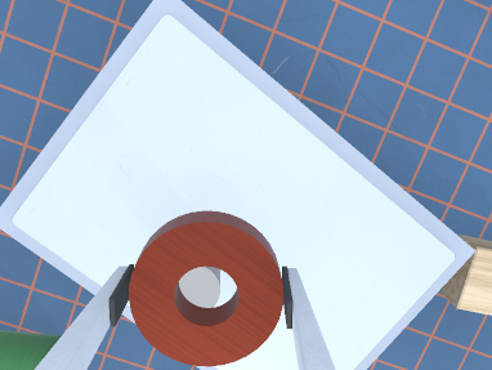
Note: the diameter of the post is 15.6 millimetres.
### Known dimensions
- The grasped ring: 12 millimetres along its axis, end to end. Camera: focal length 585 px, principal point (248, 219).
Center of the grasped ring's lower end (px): (208, 280)
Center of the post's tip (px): (193, 290)
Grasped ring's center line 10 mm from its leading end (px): (206, 294)
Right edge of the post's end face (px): (220, 292)
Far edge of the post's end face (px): (191, 315)
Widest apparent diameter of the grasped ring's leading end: 144 px
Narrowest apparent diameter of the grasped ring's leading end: 134 px
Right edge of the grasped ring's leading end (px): (279, 285)
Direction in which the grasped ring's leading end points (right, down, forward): [-0.03, -0.26, 0.97]
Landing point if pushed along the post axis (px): (208, 274)

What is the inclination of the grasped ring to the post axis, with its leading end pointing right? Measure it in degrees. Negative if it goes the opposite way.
1.3

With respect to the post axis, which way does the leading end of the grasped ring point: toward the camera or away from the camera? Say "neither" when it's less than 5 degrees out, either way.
neither

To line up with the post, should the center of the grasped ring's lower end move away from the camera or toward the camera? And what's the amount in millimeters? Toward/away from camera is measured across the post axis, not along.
5.1 mm away

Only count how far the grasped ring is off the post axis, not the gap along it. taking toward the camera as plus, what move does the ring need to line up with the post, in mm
-5.1 mm
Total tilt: 1.5 degrees
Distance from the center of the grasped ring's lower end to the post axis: 6.5 mm
